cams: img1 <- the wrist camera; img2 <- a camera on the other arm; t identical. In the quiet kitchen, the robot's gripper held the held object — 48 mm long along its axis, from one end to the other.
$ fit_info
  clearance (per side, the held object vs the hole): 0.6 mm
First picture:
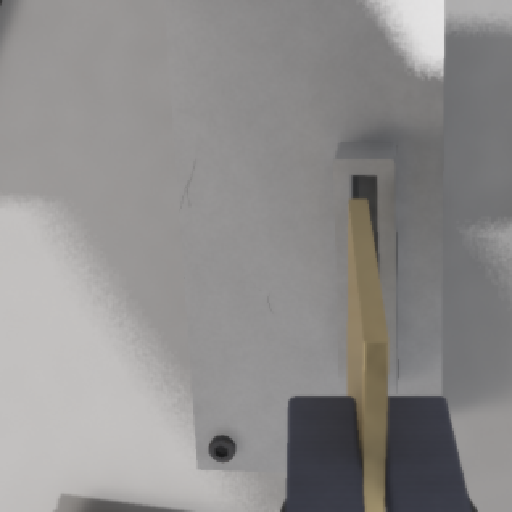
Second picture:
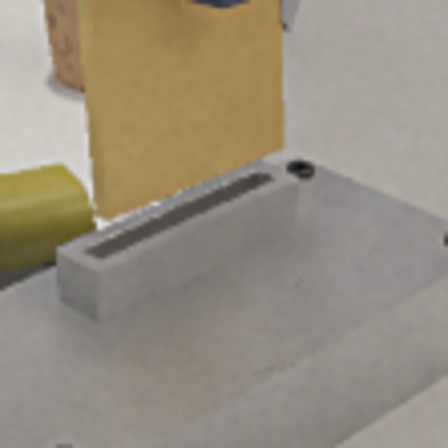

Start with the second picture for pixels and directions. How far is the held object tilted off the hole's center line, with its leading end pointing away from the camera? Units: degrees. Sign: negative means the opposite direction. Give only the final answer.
-5
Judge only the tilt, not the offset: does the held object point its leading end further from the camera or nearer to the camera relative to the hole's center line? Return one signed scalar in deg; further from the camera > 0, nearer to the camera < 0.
-5
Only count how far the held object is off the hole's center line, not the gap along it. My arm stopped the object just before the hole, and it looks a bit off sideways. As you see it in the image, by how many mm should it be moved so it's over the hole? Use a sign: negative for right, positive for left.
+2 mm
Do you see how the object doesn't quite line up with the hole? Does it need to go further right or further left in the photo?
It needs to go further left.
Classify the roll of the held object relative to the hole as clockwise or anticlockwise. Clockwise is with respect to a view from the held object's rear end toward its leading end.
clockwise
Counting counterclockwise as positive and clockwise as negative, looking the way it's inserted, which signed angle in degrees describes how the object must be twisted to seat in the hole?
2°
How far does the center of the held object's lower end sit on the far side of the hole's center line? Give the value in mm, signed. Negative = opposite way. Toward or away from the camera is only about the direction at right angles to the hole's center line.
0
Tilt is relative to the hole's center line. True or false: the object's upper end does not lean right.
true
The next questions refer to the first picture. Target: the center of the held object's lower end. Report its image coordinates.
[356, 308]
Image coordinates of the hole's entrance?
[366, 288]
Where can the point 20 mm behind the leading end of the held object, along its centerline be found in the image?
[362, 368]
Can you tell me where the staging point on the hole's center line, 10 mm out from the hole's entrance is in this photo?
[363, 314]
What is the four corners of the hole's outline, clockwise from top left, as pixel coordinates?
[351, 176], [377, 176], [379, 393], [355, 392]
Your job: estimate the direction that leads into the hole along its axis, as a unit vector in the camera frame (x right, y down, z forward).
[0.11, -0.30, 0.95]
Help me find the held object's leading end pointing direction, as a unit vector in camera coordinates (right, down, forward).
[0.00, -0.31, 0.95]
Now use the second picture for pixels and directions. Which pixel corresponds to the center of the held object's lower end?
[194, 182]
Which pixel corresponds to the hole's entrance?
[183, 212]
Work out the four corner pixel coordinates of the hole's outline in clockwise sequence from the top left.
[81, 249], [257, 169], [276, 177], [100, 259]
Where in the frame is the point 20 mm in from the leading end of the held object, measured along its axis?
[187, 66]
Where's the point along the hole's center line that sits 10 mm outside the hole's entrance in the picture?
[184, 158]
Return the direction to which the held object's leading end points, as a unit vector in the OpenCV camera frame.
[0.03, 0.88, 0.48]
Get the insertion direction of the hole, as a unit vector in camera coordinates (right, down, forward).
[-0.04, 0.84, 0.55]
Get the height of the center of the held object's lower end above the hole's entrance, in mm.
6 mm
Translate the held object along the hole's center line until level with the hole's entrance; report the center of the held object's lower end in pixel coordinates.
[193, 212]
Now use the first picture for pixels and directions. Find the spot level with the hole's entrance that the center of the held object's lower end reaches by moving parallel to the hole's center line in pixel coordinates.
[358, 293]
